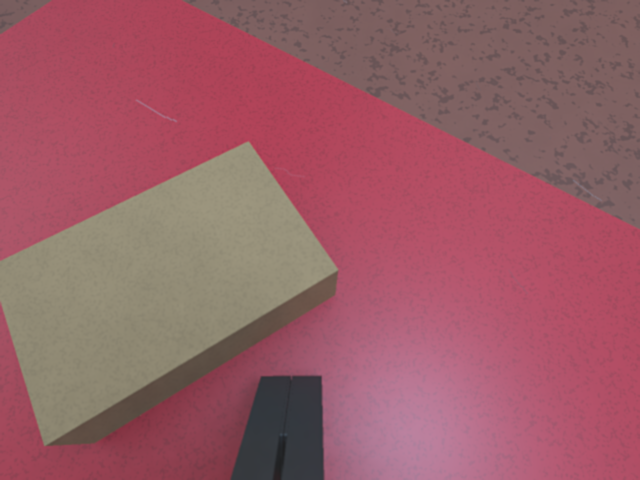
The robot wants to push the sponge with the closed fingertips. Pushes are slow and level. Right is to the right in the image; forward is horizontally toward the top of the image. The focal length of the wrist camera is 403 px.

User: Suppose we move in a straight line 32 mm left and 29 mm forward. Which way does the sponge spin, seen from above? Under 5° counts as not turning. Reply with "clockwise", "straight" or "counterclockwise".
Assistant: straight

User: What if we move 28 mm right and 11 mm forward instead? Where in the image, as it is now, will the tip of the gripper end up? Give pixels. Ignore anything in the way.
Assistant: (368, 362)

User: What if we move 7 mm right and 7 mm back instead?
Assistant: (309, 416)

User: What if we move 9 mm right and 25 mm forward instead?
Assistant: (316, 326)

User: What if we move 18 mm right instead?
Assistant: (341, 394)
